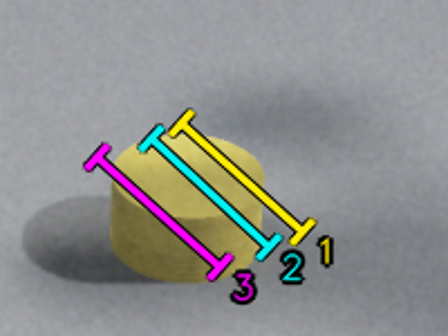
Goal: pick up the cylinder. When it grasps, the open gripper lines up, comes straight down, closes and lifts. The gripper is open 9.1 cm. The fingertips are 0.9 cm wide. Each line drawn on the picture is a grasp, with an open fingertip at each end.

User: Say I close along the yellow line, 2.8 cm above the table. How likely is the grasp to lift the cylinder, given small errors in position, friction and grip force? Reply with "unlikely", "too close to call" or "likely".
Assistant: unlikely
